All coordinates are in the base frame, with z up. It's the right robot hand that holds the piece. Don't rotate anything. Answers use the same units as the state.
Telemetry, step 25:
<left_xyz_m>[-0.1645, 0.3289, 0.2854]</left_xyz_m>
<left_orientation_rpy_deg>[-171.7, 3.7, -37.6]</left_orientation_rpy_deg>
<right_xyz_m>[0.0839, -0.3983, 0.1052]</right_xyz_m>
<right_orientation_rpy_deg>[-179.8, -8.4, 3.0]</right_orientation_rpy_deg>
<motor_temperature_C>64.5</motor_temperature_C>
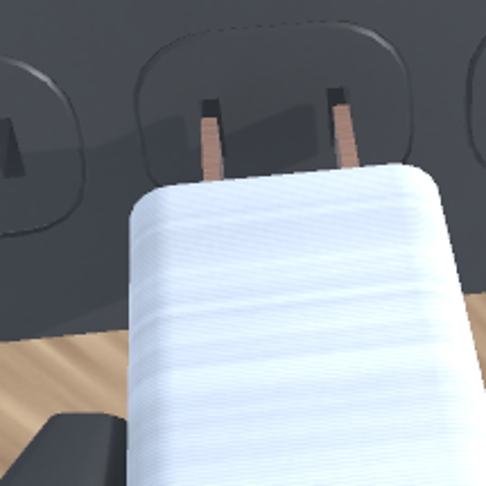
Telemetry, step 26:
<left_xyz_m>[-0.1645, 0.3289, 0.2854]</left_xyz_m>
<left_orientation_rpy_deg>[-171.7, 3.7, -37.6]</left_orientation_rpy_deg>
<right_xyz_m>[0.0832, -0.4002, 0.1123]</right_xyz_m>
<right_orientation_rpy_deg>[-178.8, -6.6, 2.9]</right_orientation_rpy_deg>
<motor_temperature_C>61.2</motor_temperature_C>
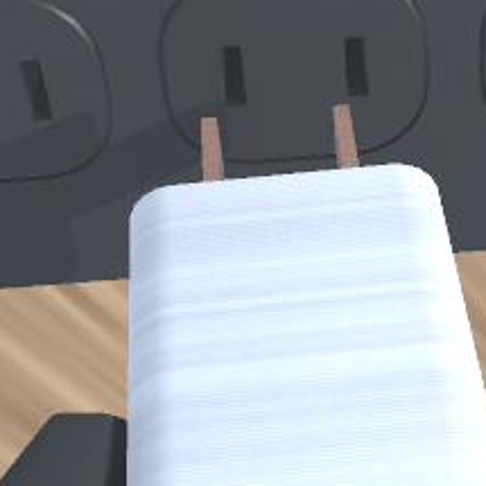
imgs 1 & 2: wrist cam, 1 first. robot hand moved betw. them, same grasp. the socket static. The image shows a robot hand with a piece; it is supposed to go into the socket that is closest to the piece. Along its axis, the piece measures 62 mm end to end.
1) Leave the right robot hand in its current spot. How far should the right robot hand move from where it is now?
[0.0000, 0.0000, 0.0000]
